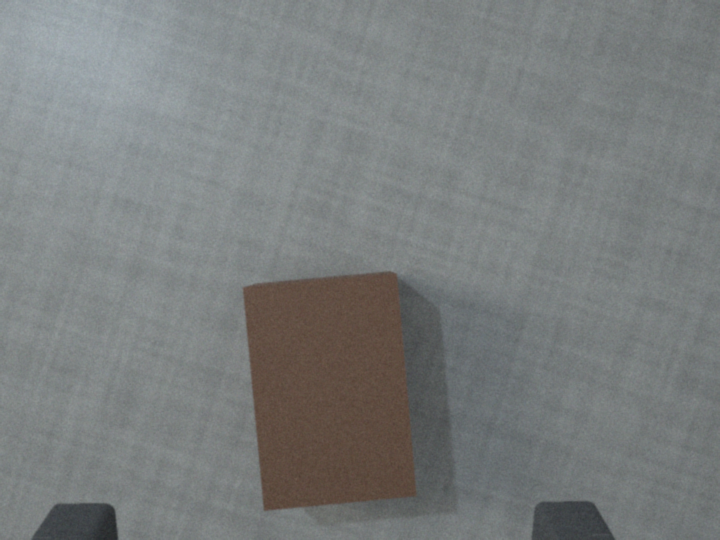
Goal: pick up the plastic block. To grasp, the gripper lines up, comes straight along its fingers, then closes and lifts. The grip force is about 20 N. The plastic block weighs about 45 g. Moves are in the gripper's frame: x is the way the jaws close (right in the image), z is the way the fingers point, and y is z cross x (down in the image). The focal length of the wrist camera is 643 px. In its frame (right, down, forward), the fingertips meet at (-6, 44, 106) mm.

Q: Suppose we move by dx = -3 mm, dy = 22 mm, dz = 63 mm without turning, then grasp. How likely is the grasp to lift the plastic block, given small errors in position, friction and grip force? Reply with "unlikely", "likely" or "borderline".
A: likely
